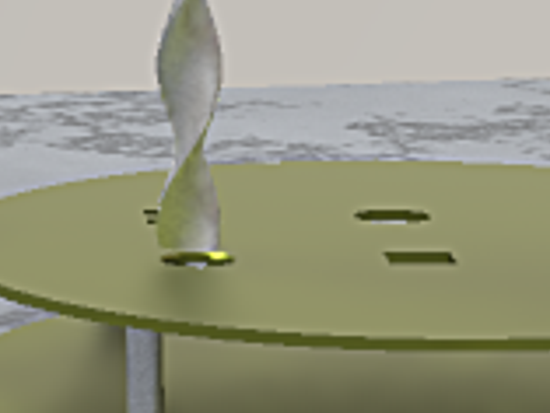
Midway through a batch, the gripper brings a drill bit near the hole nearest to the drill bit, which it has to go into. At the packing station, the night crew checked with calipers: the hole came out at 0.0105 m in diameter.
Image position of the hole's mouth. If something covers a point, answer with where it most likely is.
(198, 259)

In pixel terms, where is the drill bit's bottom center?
(188, 247)

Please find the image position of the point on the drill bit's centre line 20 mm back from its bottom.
(189, 114)

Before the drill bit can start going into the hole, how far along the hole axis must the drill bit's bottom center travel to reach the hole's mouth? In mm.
1.3 mm

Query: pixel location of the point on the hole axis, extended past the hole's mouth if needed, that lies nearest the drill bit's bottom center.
(198, 250)

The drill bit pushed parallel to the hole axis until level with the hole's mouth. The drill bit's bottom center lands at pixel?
(188, 256)

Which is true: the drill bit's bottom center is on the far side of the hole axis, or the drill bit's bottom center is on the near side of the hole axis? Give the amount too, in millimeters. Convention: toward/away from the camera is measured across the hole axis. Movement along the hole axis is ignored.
Can't tell exactly from this view: somewhere between 0.0 mm and 11.0 mm to the far side. I'd look again from closer, or from another side.
